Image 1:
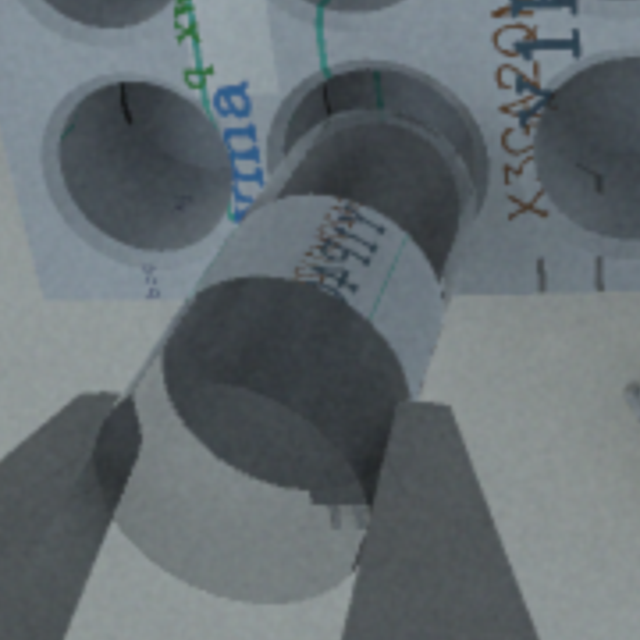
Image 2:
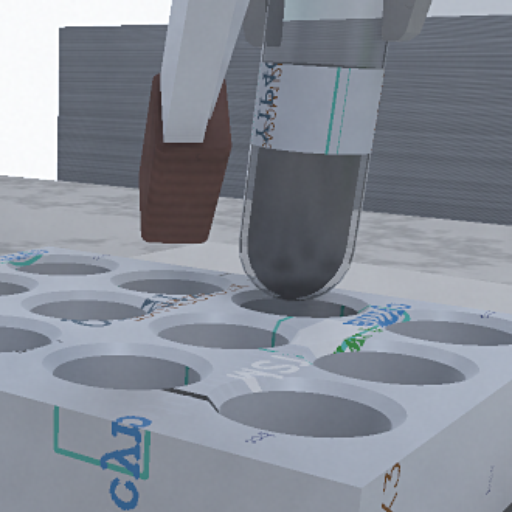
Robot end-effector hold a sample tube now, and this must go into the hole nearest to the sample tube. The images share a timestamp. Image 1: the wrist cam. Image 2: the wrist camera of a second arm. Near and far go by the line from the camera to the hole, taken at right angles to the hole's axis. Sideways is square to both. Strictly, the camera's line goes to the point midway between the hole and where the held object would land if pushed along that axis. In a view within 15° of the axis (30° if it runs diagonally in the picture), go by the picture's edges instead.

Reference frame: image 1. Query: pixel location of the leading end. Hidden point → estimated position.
(395, 167)
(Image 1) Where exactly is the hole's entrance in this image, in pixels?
(376, 166)
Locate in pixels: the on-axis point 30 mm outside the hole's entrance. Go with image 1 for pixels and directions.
(330, 277)
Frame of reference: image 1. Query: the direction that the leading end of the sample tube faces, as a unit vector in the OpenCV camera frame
[0.12, -0.41, 0.90]
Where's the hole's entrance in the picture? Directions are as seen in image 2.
(299, 302)
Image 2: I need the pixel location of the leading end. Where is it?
(288, 299)
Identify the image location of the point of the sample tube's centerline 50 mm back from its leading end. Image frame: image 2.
(320, 74)
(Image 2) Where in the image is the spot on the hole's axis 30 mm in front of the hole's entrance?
(310, 169)
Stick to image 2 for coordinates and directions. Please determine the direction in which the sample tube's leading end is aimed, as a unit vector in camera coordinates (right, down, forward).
[-0.05, 0.95, 0.32]
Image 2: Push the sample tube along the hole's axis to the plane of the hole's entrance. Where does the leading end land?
(288, 300)
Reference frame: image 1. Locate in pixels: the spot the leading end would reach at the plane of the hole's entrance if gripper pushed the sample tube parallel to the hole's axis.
(395, 166)
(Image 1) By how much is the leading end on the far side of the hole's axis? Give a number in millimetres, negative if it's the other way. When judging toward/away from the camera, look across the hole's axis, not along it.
-1.1
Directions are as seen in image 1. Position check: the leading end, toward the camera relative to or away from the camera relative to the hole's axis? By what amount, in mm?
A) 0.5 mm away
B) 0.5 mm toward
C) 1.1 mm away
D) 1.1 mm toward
D
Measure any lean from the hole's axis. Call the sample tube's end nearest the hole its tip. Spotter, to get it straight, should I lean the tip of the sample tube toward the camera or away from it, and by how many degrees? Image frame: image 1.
Away from the camera, 2°
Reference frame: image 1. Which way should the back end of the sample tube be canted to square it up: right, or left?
It should be canted right.
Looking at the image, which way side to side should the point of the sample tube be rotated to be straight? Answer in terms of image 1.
Left
